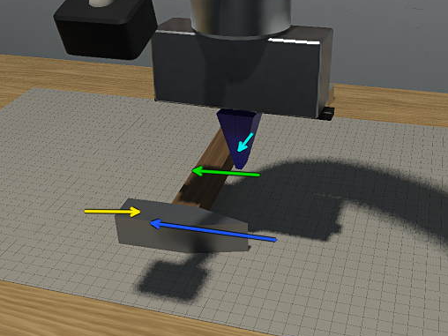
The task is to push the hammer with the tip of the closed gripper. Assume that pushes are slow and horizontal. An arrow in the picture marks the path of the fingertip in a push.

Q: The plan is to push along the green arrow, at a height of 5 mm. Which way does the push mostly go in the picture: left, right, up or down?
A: left

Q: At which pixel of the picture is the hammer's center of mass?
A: (175, 221)

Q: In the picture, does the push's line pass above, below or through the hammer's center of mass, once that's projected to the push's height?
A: Above it

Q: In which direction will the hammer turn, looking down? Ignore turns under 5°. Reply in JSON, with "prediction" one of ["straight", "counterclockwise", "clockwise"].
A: {"prediction": "counterclockwise"}
